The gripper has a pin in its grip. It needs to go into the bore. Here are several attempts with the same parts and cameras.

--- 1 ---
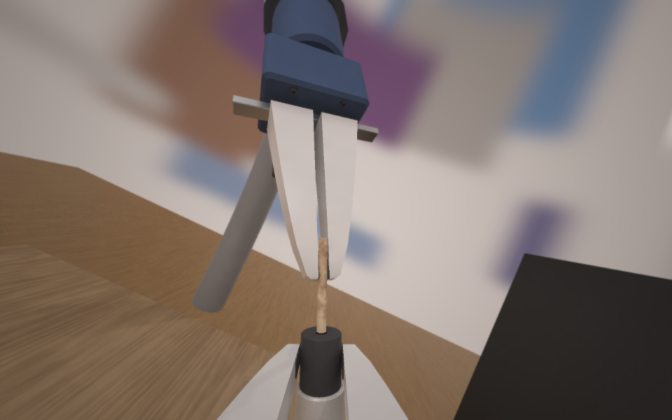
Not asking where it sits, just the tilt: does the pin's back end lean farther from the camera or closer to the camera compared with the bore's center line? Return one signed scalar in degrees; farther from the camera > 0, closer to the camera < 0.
0

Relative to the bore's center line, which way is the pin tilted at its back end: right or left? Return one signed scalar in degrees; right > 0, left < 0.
0

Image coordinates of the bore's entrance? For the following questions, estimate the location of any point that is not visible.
(321, 332)

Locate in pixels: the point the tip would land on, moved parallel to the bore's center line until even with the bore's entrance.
(321, 332)

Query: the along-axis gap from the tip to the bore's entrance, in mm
0.1

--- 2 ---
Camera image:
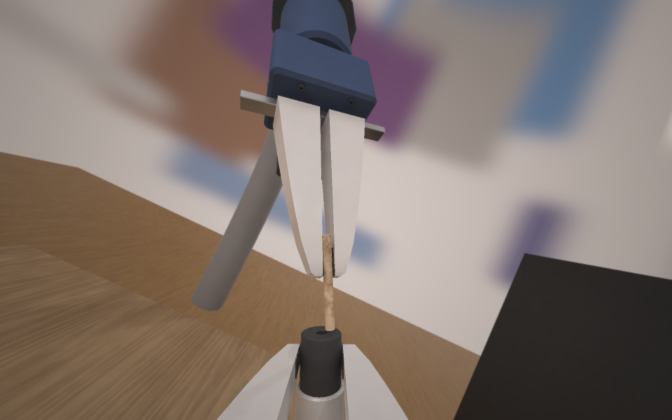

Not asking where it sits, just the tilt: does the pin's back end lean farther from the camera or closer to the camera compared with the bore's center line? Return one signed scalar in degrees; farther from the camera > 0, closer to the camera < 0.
-1

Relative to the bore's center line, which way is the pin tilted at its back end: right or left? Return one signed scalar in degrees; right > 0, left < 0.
-3

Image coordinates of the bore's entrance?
(321, 332)

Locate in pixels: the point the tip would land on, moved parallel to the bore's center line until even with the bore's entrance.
(329, 333)

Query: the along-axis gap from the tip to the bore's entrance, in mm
1.7

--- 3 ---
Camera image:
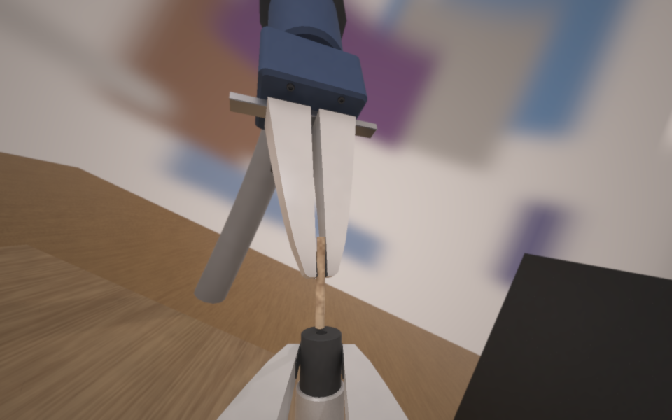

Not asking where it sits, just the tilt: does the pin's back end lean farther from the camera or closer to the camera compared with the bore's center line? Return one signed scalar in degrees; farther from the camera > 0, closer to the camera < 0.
-2

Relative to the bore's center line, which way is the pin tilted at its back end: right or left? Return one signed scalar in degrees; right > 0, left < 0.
0

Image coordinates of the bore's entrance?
(321, 332)

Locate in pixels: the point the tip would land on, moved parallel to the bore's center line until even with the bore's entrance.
(319, 329)

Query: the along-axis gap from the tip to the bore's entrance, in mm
0.9

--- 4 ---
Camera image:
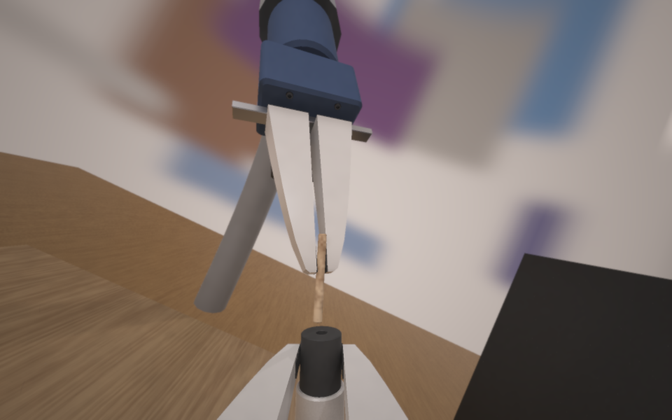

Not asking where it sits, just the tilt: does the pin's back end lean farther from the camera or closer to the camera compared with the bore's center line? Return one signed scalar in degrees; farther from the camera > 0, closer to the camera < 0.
0

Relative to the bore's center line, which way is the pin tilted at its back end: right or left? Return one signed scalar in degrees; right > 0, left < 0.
2

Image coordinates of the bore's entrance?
(321, 332)

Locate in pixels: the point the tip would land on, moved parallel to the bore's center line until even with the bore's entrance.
(317, 327)

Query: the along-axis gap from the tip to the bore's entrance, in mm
2.8

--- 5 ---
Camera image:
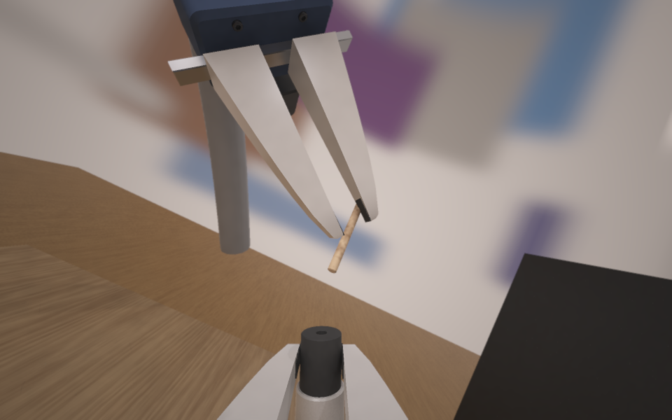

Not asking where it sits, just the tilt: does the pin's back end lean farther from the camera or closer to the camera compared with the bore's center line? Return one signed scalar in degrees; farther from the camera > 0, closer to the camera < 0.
27

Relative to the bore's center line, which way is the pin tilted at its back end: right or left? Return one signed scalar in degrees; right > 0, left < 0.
22

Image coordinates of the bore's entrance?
(321, 332)

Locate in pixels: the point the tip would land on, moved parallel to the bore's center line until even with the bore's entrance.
(330, 334)

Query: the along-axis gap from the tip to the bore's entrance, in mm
29.2

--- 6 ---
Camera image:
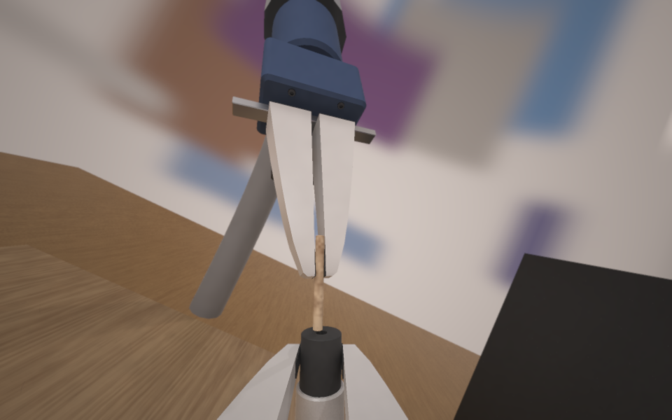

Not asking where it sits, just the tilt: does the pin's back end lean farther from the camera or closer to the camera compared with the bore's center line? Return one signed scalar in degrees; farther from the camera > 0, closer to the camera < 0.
2

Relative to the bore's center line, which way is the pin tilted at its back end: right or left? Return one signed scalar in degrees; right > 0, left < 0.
0

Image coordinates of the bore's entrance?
(321, 332)

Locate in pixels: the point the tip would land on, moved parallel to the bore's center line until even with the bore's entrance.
(317, 333)

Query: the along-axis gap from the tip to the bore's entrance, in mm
1.4

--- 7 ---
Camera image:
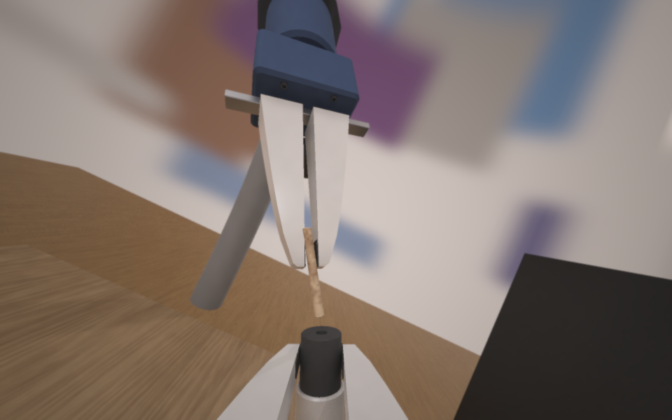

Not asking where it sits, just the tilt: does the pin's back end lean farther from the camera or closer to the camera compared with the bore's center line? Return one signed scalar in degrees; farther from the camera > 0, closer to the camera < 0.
-3

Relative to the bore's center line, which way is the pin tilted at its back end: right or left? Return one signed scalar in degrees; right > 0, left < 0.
-10

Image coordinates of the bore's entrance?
(321, 332)

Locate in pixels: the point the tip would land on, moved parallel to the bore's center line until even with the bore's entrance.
(319, 329)

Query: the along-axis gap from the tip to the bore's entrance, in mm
6.2
